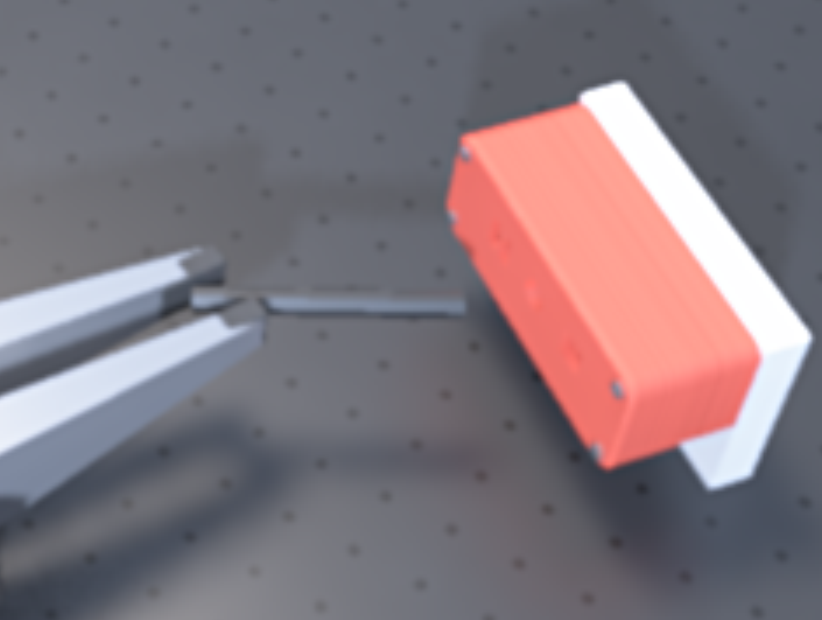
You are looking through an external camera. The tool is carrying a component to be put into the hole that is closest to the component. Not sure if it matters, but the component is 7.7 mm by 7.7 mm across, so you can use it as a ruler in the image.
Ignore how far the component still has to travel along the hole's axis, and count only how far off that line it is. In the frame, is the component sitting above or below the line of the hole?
Above

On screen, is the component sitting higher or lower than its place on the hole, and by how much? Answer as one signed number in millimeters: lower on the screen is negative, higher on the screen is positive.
+3.3 mm

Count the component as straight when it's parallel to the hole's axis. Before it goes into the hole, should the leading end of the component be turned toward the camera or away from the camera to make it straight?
away

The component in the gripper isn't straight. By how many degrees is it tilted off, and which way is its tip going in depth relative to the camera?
11.8°, tip toward the camera

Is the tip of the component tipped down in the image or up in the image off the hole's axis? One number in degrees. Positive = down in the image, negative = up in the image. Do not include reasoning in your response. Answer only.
+17.6

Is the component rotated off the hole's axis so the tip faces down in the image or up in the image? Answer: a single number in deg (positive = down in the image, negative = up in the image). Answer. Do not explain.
+17.6

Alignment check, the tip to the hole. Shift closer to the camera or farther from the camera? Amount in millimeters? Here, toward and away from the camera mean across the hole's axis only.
Can't tell exactly from this view: probably between 5.0 mm closer and 6.0 mm farther. I'd look again from closer, or from another side.

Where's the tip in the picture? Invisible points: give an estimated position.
x=462, y=305

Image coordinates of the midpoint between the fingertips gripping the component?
x=238, y=293

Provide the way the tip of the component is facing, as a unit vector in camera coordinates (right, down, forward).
[1.00, 0.02, -0.02]

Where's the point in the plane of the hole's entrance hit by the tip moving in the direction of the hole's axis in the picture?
x=529, y=285
